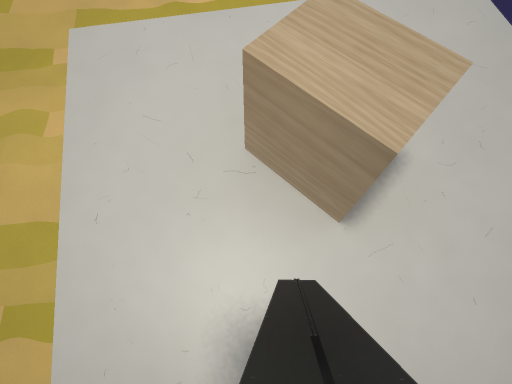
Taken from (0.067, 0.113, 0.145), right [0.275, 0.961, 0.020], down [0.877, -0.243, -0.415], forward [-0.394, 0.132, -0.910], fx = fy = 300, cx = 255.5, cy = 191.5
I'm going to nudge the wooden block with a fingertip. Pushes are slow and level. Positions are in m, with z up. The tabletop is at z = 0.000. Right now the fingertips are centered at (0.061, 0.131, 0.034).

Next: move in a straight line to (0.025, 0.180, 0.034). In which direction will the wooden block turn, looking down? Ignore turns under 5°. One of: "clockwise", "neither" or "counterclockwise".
counterclockwise
